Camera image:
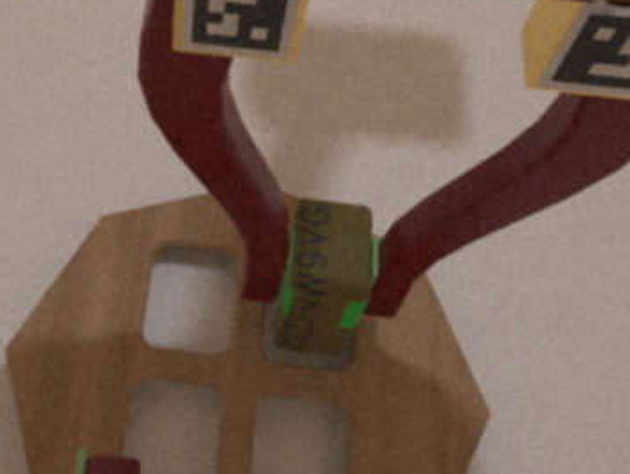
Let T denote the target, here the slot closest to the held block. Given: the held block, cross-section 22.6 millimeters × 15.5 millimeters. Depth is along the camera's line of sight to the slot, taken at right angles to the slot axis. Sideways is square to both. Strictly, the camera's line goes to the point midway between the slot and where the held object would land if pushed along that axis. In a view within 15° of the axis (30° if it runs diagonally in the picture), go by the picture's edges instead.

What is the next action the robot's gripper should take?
It's lined up and straight, so guide it straight in.
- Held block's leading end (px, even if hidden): x=310, y=308
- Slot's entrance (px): x=309, y=310
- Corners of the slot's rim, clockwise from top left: x=270, y=254, x=355, y=265, x=351, y=370, x=261, y=358
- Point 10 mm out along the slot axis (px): x=317, y=290
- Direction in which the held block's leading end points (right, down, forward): [0.01, 0.47, 0.88]
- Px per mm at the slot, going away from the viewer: 3.9
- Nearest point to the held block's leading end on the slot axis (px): x=310, y=308
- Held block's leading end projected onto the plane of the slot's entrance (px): x=309, y=310
